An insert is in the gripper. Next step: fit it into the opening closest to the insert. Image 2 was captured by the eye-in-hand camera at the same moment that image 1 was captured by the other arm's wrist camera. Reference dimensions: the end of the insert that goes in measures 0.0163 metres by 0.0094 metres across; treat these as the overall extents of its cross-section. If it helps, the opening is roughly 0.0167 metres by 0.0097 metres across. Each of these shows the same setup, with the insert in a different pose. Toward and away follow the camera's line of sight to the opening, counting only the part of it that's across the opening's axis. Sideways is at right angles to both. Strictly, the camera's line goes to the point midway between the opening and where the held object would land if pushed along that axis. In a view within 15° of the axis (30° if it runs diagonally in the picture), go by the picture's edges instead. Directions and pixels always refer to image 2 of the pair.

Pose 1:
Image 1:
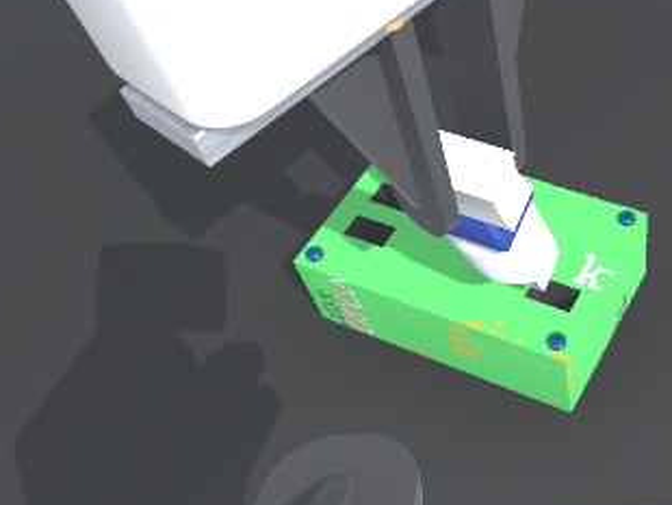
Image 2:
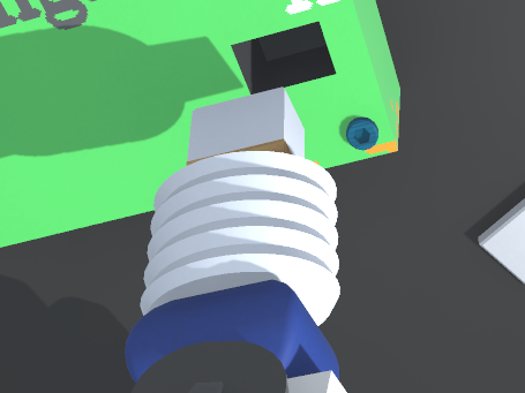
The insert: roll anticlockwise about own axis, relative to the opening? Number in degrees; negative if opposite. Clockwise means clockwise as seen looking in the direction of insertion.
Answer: -1
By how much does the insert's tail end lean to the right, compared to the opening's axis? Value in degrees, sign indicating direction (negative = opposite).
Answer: +13
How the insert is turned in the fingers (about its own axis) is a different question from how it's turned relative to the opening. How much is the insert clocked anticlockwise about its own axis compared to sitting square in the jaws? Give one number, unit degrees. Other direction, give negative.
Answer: +14
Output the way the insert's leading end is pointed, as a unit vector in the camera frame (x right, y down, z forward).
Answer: [-0.08, -0.84, 0.54]

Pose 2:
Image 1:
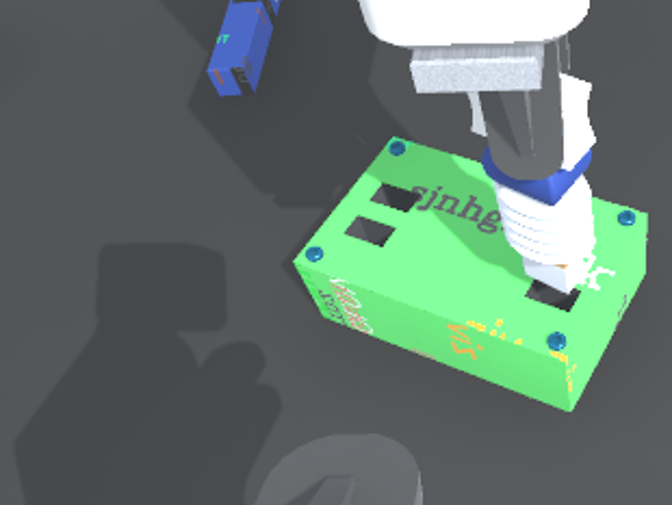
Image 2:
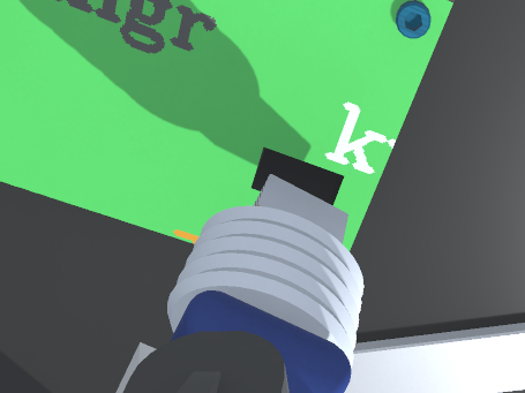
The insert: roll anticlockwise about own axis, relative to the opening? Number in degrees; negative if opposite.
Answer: -8
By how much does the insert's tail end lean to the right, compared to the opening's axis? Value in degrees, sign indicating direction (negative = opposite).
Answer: -2
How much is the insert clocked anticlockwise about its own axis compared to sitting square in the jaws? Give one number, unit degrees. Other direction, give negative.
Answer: -31
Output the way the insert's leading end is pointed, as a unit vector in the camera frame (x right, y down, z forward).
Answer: [0.03, -0.61, 0.79]

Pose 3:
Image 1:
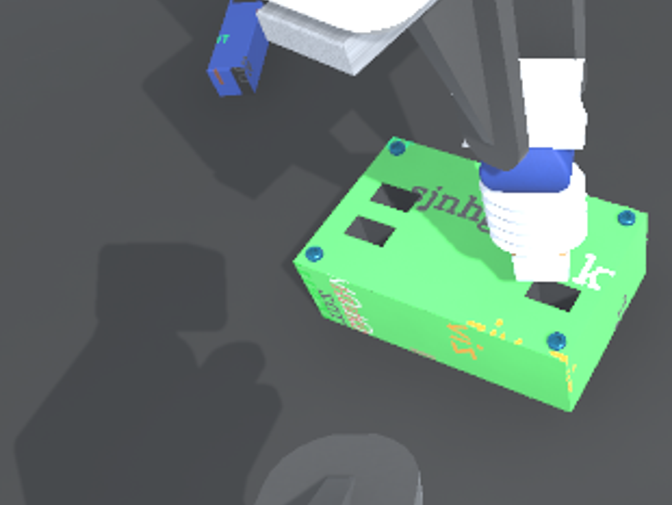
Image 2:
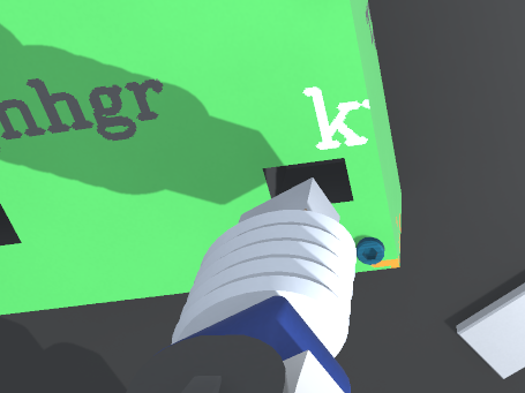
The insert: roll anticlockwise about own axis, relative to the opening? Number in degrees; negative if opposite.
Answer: +21
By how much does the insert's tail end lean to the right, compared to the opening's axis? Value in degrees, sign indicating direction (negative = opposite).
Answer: 0
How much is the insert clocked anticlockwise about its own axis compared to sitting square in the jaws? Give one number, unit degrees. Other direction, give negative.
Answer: +28
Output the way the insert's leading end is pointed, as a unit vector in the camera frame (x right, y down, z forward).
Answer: [0.00, -0.61, 0.79]

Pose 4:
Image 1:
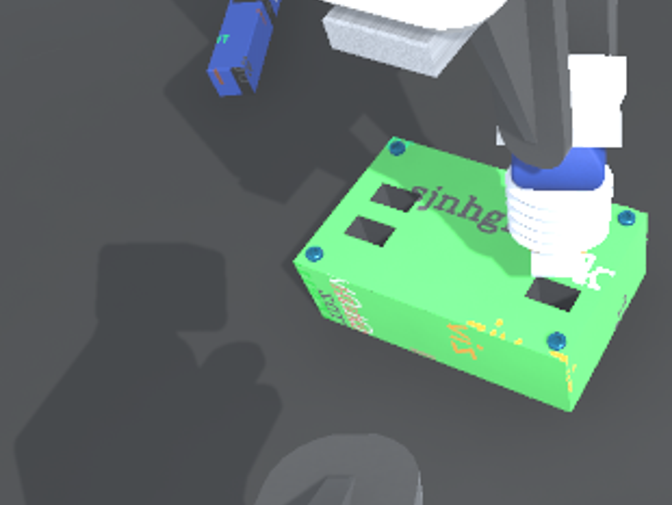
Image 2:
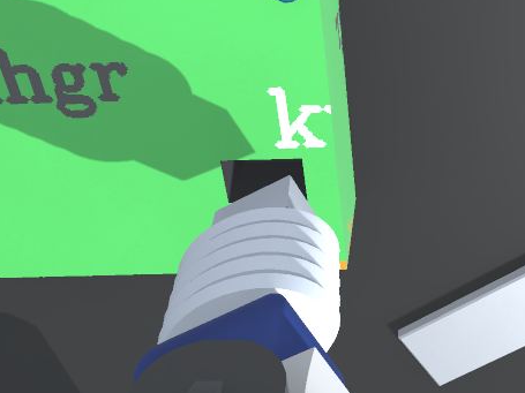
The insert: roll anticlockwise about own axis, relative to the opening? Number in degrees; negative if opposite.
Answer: +24
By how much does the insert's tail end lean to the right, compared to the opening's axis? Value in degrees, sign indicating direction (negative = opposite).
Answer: +4
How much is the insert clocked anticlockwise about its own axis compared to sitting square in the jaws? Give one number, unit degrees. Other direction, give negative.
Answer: +25
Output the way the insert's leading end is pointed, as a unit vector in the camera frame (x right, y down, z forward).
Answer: [-0.09, -0.61, 0.78]

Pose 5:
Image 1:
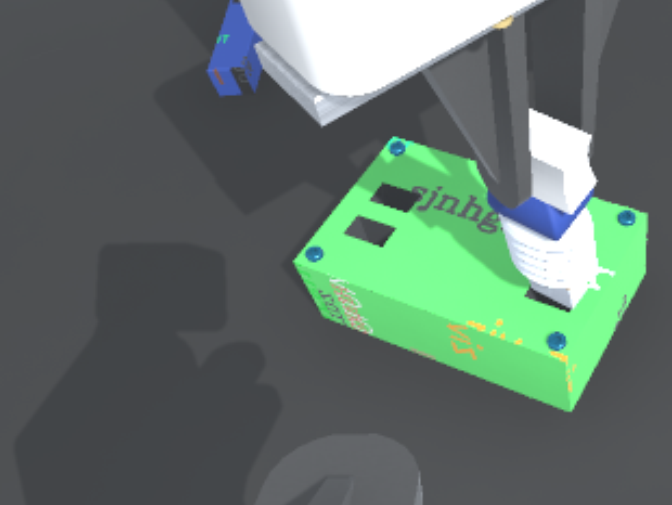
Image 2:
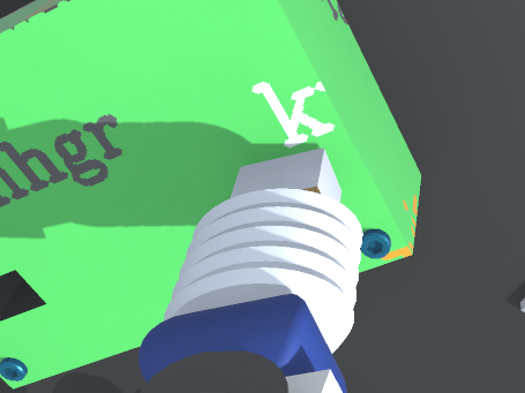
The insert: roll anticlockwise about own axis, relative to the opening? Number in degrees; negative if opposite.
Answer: -9
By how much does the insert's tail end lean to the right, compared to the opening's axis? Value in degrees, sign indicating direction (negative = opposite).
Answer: +4
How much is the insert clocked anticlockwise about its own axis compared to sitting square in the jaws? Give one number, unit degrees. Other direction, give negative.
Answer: +14
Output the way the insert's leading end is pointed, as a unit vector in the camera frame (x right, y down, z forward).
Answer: [0.01, -0.71, 0.71]

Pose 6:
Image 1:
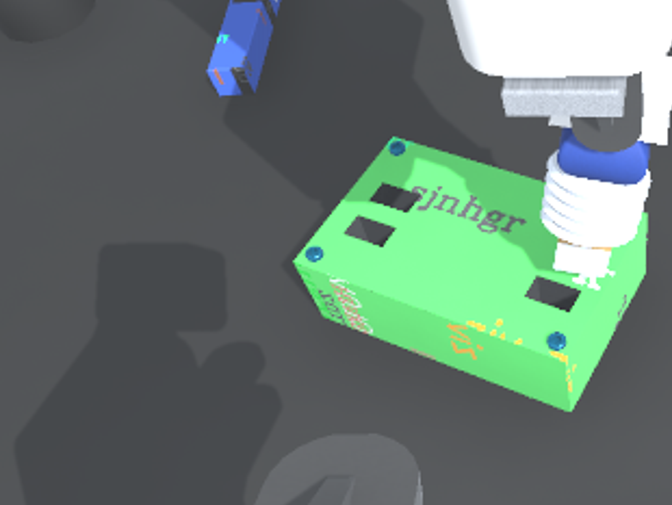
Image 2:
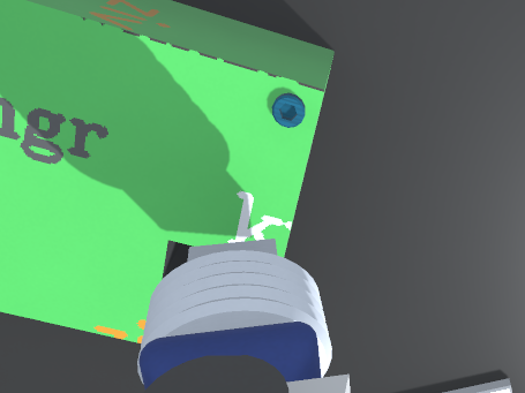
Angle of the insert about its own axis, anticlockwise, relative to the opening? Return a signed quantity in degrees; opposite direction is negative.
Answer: +18
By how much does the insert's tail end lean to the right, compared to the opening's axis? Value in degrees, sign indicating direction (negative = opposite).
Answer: +8
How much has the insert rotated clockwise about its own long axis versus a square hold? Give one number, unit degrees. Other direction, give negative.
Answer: +2
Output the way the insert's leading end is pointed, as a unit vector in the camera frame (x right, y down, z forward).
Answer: [-0.21, -0.46, 0.86]
